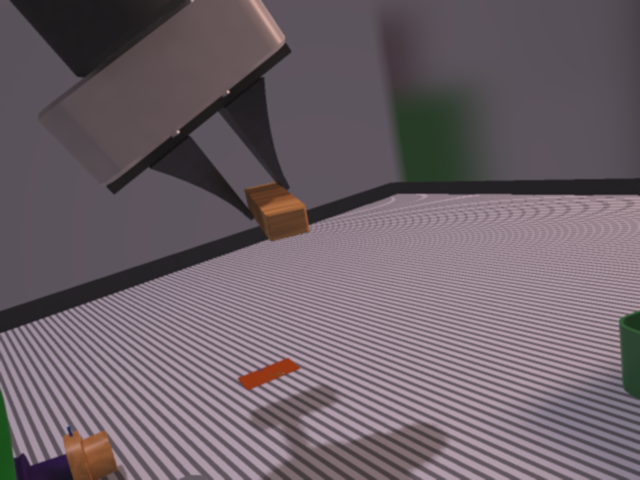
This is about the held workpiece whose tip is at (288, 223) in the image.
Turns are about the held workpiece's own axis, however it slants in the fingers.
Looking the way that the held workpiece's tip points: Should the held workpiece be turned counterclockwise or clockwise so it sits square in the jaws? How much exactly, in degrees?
clockwise, 27 degrees
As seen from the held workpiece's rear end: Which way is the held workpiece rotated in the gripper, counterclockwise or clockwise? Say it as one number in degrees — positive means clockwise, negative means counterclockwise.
-27
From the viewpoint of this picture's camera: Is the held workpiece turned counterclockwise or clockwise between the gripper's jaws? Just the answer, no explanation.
clockwise
